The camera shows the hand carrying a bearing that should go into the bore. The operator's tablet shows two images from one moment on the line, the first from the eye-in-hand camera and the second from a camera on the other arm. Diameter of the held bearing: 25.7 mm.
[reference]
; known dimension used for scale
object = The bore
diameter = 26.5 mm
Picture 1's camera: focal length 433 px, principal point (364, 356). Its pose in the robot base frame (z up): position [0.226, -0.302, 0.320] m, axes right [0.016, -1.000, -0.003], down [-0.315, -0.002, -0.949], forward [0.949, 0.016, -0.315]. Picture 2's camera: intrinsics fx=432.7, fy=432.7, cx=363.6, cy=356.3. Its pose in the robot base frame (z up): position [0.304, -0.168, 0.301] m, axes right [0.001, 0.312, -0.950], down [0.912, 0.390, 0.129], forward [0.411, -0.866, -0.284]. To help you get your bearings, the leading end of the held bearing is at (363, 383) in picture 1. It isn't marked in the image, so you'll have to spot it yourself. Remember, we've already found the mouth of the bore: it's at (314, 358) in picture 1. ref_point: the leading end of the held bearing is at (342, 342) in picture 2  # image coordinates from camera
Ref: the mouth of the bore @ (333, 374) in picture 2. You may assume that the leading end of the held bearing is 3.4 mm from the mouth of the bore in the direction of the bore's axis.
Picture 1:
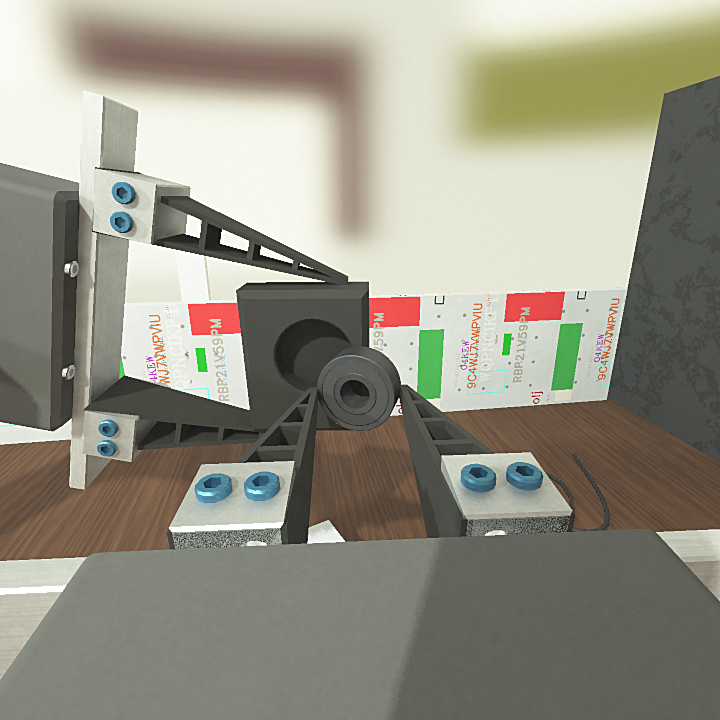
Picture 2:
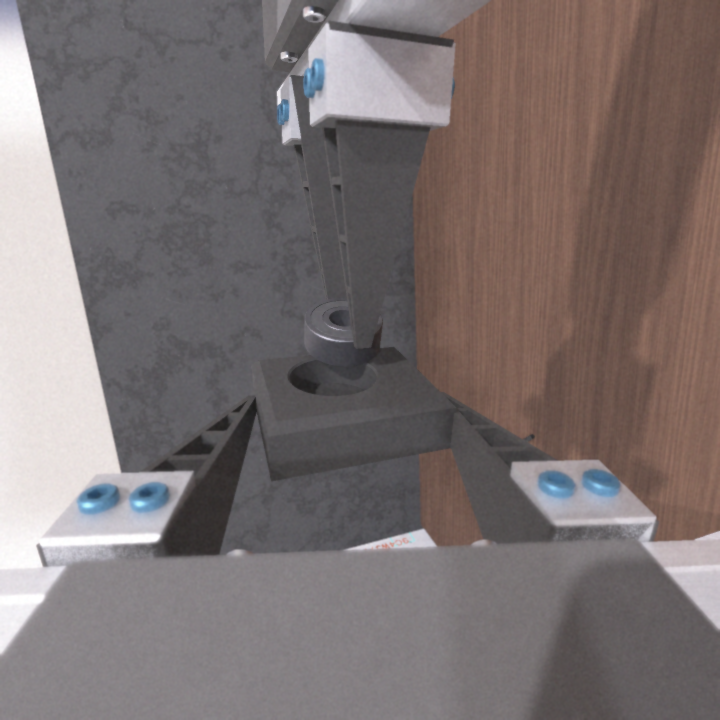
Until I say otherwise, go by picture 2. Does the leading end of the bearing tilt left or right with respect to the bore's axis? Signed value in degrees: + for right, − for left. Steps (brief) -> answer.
Leading end at (342, 342)
10 mm back along its center line: (344, 317)
If it were straight, that would be at (342, 314)
The difference has a component of 1.1 px right
At about 3.05 px/mm, that's 1.1 / 3.05 = 0.4 mm
Its tail end leans asin(0.4 / 10) = 2° that way, so its leading end points left
Answer: -2

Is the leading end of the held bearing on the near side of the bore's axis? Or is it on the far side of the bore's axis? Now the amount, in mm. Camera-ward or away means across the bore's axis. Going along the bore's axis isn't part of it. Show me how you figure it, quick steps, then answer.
Picture 2: leading end at (342, 342), bore at (333, 374)
Picture 1: leading end at (363, 383), bore at (314, 358)
Let g be the gap along the axis, d the offset away from picture 2's camera, and s the offset to the right in picture 2
s ≈ 2.9 mm
In picture 2 it looks 10.9 mm out along the axis: 0.9 g + 0.44 d - 0.01 s = 10.9
In picture 1 it looks 18.0 mm across the axis (right is positive): 1.0 d + 0.09 s = 18.0
Solving: g = 3.5 mm, d = 17.7 mm
Answer: far side, 17.7 mm

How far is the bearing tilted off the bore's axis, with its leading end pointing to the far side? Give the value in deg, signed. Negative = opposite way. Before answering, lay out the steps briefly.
If it were straight, the bearing would be seen about 68° from end-on
It's seen about 54° from end-on
Its tail end leans 68 - 54 = 14° to the near side, so its leading end points to the far side
Answer: +14

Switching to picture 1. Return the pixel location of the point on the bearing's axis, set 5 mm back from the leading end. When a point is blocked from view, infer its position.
(359, 388)

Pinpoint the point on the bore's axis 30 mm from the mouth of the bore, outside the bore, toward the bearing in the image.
(300, 397)

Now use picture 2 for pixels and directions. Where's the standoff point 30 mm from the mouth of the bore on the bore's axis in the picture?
(333, 276)

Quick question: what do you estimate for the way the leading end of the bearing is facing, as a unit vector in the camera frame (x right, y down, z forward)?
[-0.08, 0.78, 0.62]

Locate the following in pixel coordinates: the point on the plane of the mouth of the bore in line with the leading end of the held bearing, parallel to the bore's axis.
(342, 351)

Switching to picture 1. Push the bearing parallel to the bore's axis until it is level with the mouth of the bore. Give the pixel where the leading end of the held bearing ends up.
(363, 379)

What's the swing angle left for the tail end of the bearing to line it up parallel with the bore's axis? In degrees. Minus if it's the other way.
-15

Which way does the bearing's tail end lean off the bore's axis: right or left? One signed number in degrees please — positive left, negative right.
+15
